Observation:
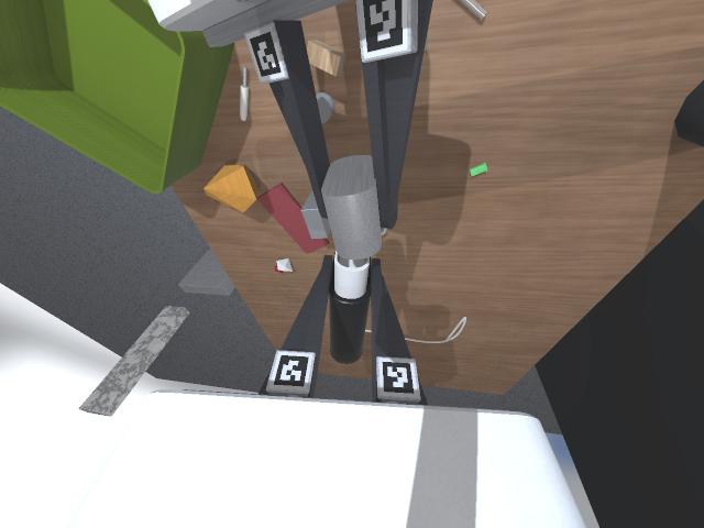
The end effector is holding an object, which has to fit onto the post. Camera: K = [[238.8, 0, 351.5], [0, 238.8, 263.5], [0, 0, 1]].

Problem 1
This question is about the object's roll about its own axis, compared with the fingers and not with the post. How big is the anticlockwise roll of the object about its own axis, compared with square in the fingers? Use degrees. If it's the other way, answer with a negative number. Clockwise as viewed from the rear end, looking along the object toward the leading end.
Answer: +28

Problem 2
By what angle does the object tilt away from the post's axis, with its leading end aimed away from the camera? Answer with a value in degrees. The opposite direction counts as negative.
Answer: -1

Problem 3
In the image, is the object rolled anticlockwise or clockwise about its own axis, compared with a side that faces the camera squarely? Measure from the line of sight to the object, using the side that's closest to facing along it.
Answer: Clockwise

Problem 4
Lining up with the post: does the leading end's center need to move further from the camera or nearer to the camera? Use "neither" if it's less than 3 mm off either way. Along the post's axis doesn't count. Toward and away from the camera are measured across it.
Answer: neither

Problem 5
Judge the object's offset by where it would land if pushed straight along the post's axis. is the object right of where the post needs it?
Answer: yes

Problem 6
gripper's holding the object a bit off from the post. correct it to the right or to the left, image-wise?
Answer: to the left

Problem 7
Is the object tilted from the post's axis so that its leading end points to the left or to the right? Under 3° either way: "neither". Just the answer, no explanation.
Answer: Right

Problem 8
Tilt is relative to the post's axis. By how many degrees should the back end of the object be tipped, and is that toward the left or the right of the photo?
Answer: 12°, toward the right.

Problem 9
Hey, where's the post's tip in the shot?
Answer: (353, 243)

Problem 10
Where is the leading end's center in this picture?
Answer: (359, 230)

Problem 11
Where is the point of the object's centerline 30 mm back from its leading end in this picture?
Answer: (351, 180)

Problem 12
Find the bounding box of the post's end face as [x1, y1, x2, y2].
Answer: [334, 222, 369, 271]

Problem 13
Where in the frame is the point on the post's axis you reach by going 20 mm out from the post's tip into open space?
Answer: (354, 214)

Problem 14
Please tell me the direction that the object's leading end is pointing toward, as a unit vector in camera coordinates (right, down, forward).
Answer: [0.16, 0.76, 0.63]

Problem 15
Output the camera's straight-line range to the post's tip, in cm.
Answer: 14.7 cm

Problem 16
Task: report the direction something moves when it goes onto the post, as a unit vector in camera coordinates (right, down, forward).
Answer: [-0.05, 0.75, 0.66]

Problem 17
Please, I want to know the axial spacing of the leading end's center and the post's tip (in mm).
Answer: 10 mm

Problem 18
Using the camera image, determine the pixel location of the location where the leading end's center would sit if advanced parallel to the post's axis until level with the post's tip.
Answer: (358, 243)

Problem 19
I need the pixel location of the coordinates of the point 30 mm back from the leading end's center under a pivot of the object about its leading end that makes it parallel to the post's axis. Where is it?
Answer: (363, 180)
